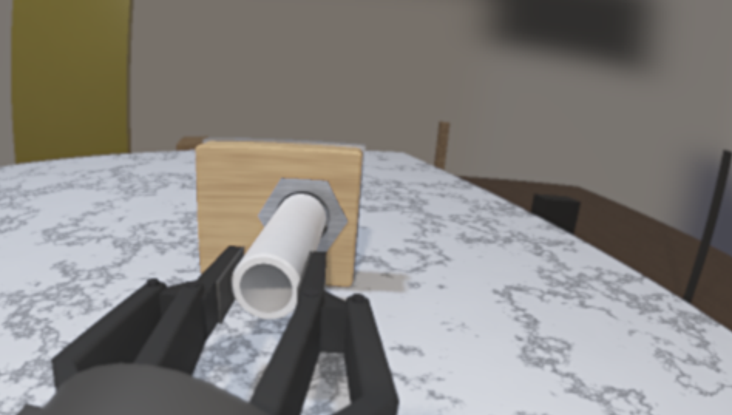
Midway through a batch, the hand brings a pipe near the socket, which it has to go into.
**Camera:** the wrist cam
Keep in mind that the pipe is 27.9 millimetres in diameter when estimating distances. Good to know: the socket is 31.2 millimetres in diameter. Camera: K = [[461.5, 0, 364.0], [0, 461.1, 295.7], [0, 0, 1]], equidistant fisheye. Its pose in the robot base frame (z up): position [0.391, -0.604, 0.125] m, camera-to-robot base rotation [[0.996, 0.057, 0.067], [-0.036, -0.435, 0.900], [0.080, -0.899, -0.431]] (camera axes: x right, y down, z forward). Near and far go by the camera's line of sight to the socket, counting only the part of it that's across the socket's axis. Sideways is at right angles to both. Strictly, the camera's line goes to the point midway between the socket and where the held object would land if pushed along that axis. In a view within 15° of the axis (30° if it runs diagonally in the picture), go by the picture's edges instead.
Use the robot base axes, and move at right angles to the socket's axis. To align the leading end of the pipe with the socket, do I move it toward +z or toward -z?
-z
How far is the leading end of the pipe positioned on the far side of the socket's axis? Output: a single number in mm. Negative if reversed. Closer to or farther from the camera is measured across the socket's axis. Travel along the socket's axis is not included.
-3
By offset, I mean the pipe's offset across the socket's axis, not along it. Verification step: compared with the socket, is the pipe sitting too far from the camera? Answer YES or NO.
NO
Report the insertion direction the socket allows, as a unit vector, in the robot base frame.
[0.05, 1.00, 0.00]
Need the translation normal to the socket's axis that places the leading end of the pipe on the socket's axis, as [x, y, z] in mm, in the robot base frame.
[-0.9, 0.0, -3.1]
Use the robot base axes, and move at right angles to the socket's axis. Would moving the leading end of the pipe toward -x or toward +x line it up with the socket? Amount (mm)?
1 mm -x
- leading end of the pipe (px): [301, 217]
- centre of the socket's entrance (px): [302, 218]
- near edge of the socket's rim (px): [313, 196]
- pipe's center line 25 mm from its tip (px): [294, 231]
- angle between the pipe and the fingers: 0°
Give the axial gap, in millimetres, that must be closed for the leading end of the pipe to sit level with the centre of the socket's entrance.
Hard to tell from this far: probably 0 to 17 mm. A closer look would help.
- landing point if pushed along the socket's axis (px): [303, 213]
